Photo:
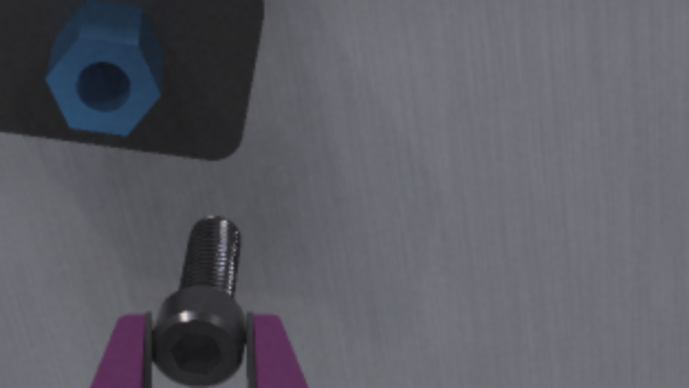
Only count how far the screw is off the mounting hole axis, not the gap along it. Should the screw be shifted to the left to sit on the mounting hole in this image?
Yes
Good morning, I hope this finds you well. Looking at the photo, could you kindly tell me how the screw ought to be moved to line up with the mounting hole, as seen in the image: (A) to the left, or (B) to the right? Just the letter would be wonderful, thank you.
A
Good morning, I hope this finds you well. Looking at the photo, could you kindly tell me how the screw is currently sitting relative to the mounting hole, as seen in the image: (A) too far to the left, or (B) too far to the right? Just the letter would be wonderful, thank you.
B
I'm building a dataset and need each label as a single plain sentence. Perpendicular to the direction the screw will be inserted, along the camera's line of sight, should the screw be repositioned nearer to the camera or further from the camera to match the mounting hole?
It should be repositioned nearer to the camera.
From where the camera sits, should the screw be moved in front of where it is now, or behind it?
in front
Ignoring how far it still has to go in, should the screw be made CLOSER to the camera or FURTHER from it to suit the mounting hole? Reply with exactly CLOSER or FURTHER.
CLOSER
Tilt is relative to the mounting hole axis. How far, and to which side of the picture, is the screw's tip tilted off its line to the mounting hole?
5° to the right
